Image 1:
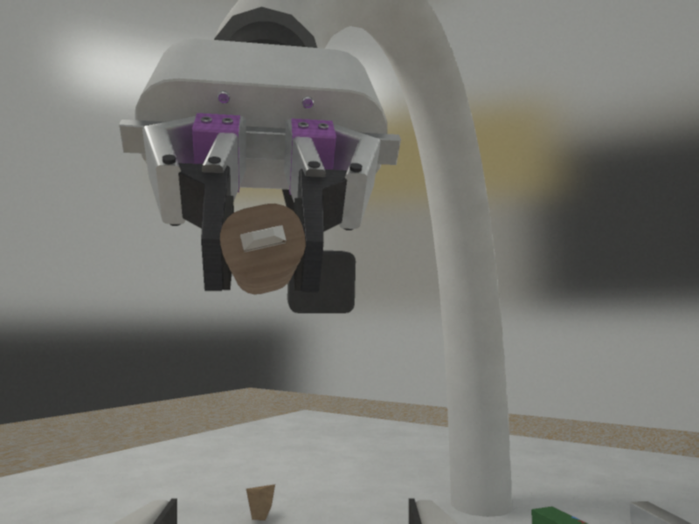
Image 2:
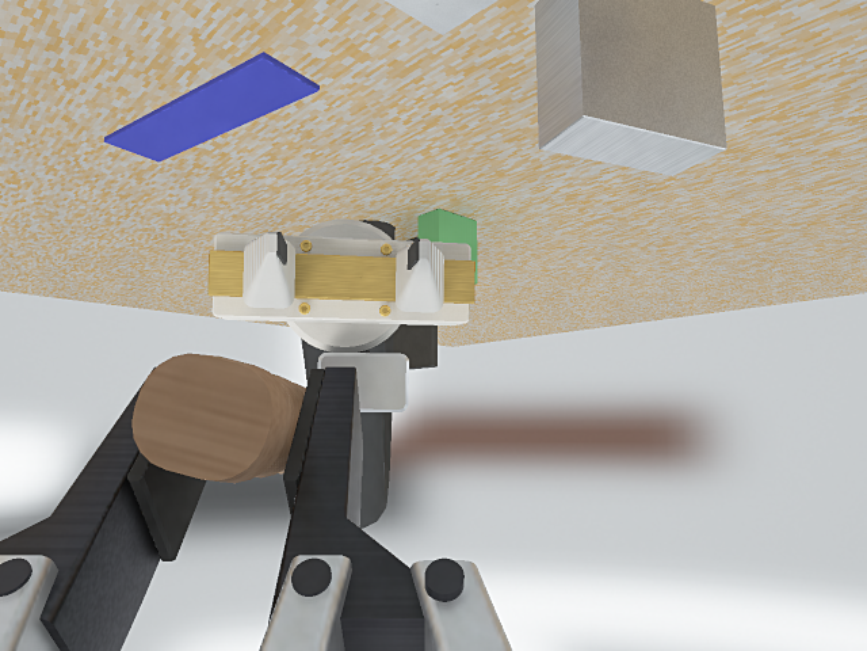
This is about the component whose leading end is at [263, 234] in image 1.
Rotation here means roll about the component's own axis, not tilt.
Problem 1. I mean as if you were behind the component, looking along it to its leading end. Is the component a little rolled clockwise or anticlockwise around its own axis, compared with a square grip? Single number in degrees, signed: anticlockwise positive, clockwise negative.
-14
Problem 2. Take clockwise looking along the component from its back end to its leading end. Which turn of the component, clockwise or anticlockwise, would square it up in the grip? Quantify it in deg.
14° anticlockwise
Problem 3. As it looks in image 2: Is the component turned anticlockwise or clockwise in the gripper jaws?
Clockwise
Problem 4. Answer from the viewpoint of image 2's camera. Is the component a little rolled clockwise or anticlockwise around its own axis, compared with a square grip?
Clockwise
